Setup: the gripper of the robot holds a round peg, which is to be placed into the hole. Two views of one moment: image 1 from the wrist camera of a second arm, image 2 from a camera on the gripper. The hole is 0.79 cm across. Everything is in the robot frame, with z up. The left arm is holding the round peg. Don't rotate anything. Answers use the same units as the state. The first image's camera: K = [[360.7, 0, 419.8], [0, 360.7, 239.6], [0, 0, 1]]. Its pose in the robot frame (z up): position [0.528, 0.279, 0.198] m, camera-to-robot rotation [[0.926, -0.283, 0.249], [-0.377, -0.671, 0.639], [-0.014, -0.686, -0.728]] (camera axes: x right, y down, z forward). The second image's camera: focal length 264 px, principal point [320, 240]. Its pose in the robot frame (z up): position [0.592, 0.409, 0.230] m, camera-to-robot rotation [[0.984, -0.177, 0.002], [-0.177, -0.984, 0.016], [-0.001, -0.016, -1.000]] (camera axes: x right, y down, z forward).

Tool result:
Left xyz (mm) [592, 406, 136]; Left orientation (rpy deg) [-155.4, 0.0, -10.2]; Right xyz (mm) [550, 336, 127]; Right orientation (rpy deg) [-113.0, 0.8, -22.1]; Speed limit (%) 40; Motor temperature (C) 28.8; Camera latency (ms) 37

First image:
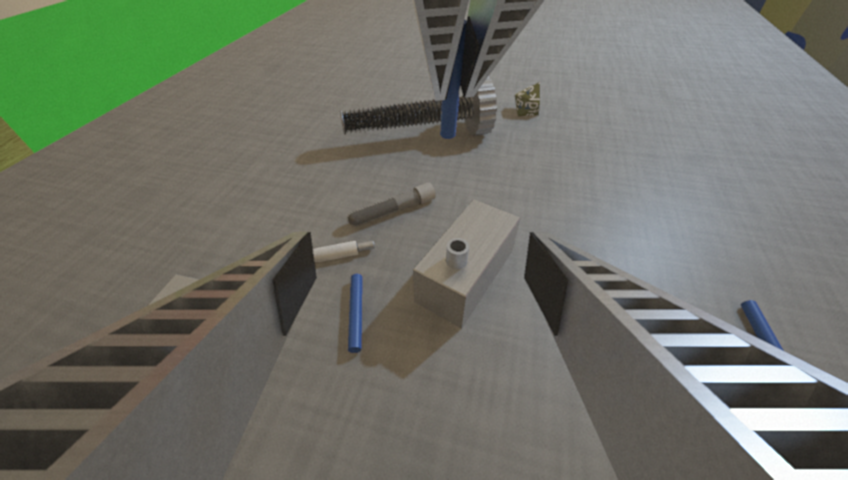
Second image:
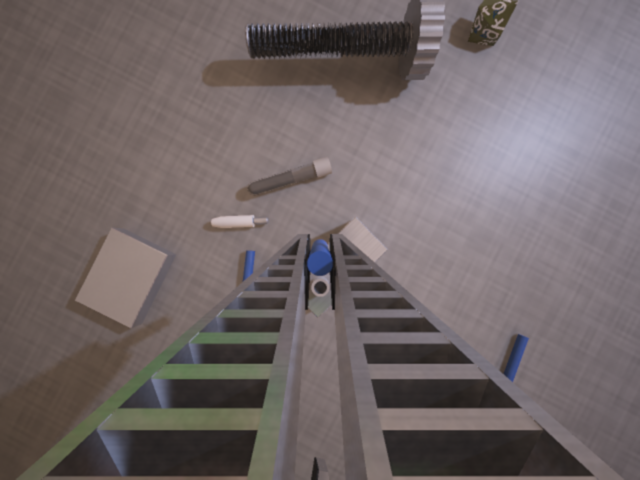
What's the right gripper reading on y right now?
336 mm
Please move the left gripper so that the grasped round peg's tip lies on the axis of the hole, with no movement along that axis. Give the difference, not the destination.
[-4, -25, 0]
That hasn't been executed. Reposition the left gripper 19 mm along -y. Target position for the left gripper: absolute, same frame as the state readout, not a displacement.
[592, 387, 136]
